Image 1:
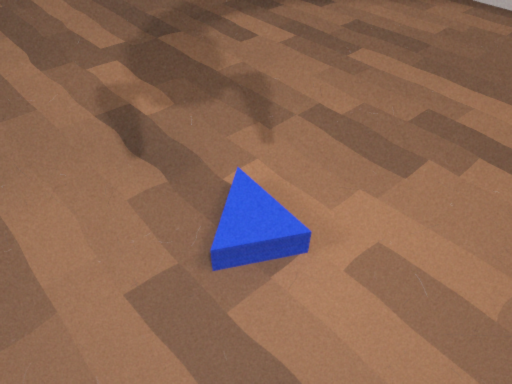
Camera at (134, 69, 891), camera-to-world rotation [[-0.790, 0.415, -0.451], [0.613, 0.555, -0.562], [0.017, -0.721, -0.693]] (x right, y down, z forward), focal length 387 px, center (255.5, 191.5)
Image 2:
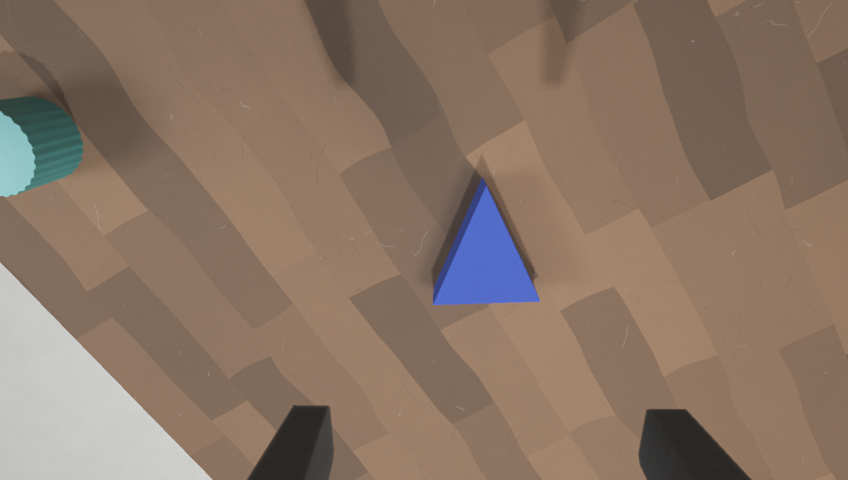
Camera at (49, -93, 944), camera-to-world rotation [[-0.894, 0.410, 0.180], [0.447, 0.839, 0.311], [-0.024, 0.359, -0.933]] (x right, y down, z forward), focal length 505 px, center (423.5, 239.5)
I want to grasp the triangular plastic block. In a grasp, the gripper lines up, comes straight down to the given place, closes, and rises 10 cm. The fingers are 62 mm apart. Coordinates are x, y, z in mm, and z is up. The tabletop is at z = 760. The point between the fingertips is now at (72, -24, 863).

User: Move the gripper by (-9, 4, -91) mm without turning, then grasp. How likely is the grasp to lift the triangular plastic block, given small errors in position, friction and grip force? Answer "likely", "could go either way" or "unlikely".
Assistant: could go either way
